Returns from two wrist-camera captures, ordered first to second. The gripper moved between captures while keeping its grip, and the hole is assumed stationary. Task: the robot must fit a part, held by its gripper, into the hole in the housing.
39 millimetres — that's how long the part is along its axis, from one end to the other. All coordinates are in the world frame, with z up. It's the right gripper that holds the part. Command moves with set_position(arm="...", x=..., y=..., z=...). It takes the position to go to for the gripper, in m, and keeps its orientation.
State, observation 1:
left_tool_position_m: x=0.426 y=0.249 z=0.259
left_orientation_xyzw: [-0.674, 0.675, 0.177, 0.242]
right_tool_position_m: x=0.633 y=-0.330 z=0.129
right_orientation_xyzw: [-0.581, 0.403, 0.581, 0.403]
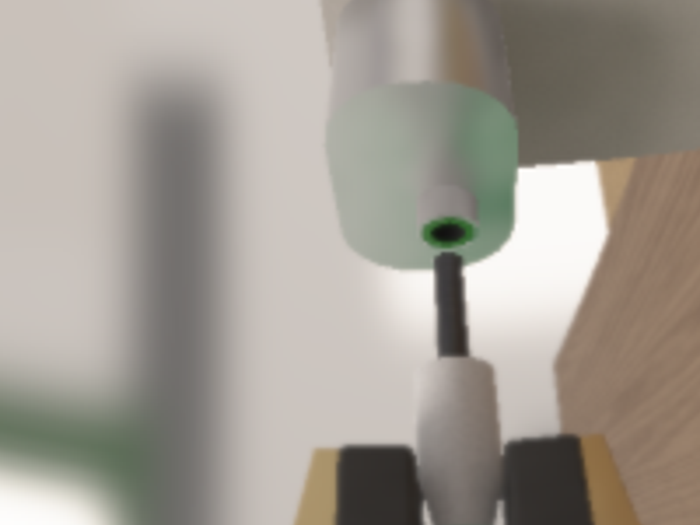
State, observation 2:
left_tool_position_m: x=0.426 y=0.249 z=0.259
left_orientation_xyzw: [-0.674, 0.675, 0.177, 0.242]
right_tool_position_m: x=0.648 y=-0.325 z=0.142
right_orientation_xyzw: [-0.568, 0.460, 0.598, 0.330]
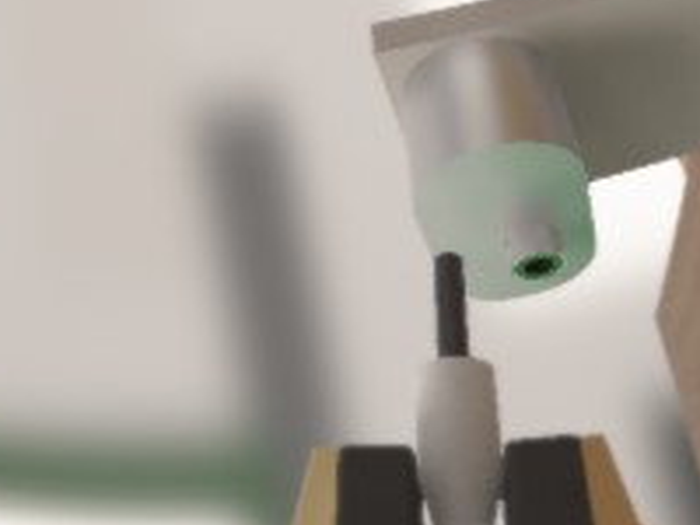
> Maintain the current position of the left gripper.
set_position(arm="left", x=0.426, y=0.249, z=0.259)

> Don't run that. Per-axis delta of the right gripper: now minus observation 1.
x=0.015 y=0.005 z=0.013

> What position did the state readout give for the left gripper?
x=0.426 y=0.249 z=0.259

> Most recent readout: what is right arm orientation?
[-0.568, 0.460, 0.598, 0.330]
